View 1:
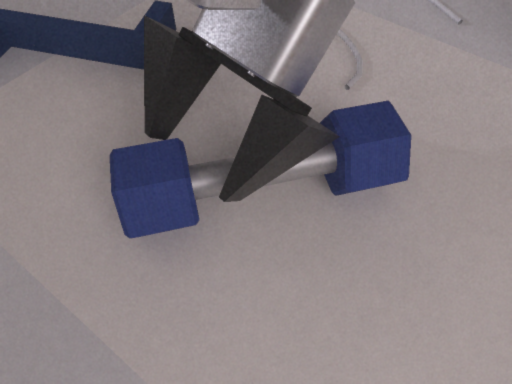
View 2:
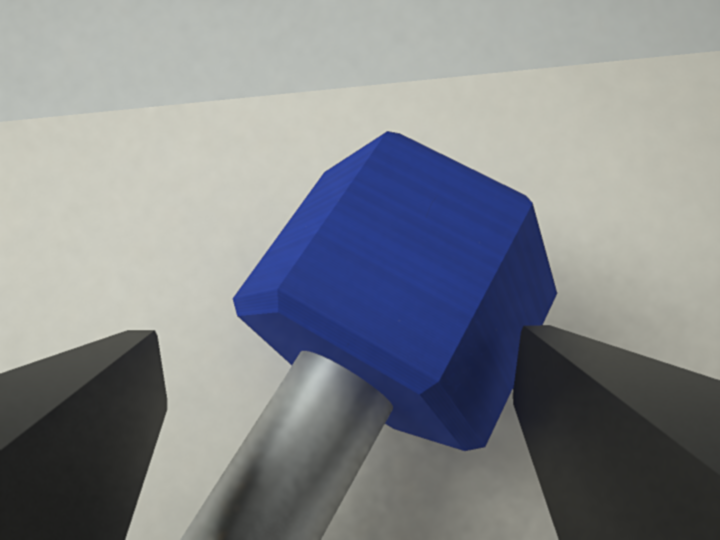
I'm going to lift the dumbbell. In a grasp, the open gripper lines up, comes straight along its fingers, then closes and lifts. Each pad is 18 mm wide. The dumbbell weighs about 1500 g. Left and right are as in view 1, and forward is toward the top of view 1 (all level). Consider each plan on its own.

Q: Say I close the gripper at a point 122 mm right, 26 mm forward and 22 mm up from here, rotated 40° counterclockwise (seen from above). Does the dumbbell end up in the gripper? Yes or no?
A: No

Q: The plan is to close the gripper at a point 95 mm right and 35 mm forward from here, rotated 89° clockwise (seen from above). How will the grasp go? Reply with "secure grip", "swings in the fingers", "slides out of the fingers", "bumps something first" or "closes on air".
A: bumps something first
